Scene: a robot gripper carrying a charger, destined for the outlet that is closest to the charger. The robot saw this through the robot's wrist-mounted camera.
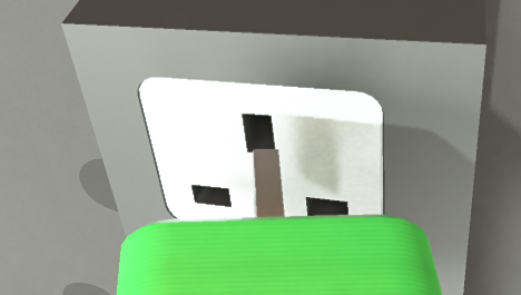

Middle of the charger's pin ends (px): x=263, y=190
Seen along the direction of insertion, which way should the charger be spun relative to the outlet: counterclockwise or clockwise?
It should be spun counterclockwise.
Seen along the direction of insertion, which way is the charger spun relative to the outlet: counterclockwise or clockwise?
It's spun clockwise.
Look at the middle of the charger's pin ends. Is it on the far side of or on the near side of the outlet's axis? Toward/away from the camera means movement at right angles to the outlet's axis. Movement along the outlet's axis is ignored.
Near side
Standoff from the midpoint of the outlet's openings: 7.7 mm
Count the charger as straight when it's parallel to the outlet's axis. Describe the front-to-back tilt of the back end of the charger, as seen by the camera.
Leaning away from the camera
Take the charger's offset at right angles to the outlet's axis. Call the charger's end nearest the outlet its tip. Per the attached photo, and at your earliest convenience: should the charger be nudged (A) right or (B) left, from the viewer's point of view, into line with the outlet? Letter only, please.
B
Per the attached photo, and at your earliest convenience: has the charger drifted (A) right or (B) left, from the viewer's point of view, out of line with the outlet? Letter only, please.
A
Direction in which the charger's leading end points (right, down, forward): [-0.02, -0.67, 0.74]
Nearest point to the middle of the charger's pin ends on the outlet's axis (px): x=253, y=198
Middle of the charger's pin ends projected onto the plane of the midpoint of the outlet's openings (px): x=273, y=158
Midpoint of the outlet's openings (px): x=263, y=165
